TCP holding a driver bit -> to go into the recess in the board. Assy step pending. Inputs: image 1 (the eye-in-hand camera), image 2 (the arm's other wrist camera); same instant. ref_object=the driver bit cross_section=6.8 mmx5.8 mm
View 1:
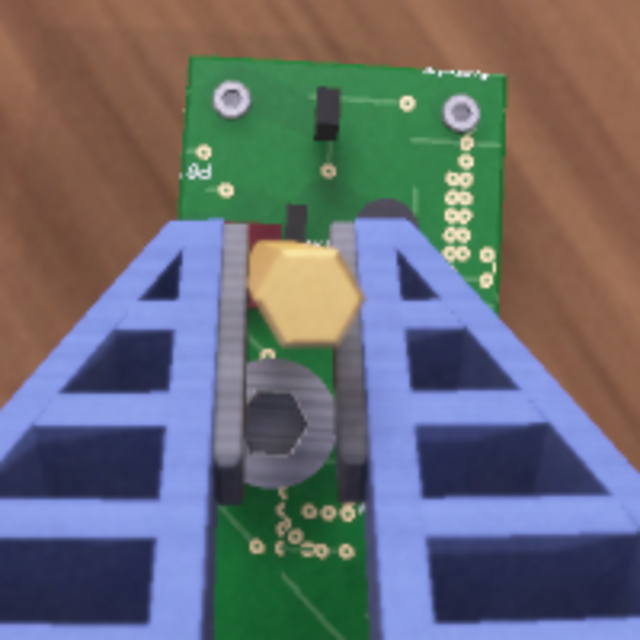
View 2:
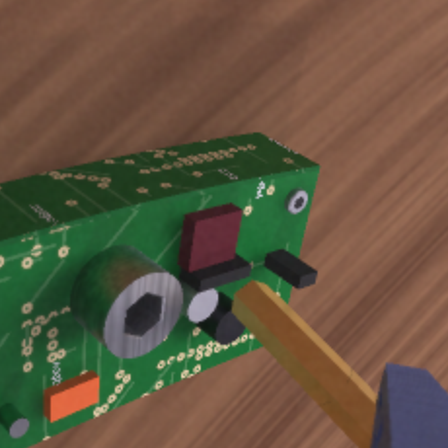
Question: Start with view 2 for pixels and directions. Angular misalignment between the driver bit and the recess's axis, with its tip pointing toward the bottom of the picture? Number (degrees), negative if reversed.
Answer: -8
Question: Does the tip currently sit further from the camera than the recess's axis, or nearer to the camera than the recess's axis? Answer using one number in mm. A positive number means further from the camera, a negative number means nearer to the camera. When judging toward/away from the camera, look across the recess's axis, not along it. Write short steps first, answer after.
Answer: Tip at (247, 296), recess at (144, 316)
Gap along the axis ≈ 4.3 mm
Pushed straight in, it lands at (229, 283)
Its miss has a component of 47.4 px further from the camera
Scale that way ≈ 4.23 px/mm
Offset = 47.4 / 4.23 = 11.2 mm
Answer: 11.2
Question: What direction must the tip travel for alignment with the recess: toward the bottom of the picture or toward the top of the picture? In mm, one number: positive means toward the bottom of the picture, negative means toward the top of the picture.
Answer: 11.3
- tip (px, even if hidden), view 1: (273, 269)
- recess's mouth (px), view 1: (272, 423)
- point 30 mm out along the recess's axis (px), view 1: (267, 423)
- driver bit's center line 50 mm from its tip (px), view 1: (301, 291)
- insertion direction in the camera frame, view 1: [-0.02, 0.05, 1.00]
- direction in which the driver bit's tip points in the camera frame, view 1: [-0.07, -0.09, 0.99]
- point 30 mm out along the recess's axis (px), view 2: (288, 434)
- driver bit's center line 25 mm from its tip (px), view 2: (348, 400)
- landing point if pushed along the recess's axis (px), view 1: (274, 274)
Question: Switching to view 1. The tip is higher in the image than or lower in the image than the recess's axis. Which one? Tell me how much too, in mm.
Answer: higher, 15.9 mm
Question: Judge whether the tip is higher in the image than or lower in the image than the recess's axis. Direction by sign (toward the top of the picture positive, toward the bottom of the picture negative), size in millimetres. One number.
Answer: 15.9
